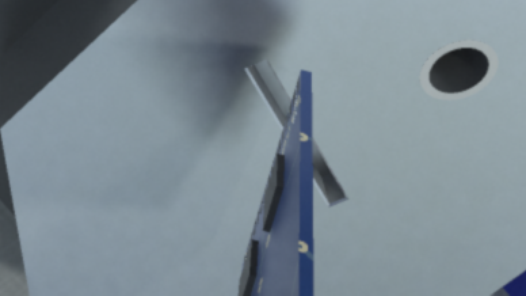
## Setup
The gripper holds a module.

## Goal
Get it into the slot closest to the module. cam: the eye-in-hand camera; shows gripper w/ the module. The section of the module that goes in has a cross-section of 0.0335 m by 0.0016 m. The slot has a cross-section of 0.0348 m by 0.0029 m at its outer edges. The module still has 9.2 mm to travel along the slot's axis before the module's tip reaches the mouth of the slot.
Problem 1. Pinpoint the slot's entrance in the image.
(299, 137)
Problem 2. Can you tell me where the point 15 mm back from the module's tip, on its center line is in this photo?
(273, 232)
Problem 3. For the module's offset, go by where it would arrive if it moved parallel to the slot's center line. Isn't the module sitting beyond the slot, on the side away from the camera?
No
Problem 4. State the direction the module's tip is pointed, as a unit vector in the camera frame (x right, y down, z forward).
[0.06, -0.33, 0.94]
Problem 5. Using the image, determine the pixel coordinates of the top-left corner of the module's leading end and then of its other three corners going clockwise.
(300, 68), (311, 71), (252, 266), (242, 263)
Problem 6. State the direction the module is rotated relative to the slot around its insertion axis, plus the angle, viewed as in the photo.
clockwise, 38.0°
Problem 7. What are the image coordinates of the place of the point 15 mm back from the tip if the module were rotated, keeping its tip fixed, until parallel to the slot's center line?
(297, 255)
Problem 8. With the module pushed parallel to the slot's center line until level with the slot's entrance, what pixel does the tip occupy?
(264, 124)
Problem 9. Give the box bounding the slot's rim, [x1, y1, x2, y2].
[247, 61, 346, 205]
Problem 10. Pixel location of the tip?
(275, 170)
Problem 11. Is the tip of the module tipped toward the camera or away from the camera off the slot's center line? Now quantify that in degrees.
18.7 degrees away
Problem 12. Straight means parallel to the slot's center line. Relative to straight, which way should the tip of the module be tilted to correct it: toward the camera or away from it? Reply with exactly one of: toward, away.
toward
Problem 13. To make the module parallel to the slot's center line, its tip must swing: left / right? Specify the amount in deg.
8.6 degrees left
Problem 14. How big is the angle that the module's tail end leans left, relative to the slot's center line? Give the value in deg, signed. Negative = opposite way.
8.6
